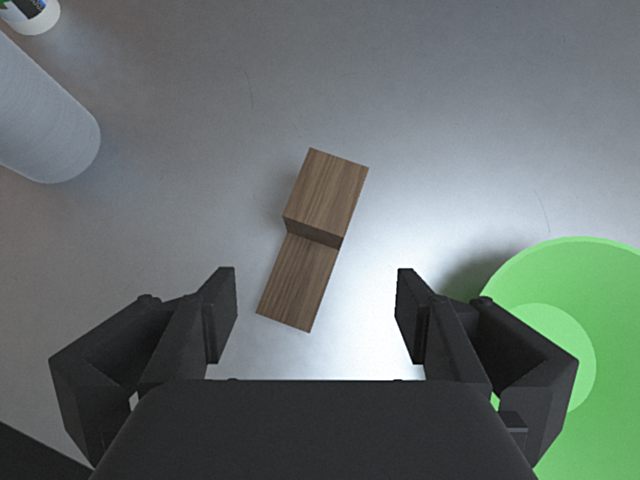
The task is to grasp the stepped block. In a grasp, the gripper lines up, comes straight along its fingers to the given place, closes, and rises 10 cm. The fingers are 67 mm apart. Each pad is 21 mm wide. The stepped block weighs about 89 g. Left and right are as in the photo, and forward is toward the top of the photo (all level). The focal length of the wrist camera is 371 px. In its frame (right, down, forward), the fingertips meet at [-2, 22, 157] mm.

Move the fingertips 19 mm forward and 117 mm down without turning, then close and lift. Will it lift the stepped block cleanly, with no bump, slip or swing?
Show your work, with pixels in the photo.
Open fingertips: [271, 278] and [361, 278]
Their height above the table: 10 mm
Way in: a finger hits the stepped block at [269, 295].
Answer: No

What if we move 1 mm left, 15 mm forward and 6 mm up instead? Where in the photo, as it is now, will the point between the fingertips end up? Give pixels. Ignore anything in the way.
[314, 255]

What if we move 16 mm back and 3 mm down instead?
[315, 330]

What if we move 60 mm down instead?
[315, 300]

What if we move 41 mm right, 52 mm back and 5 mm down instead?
[417, 422]
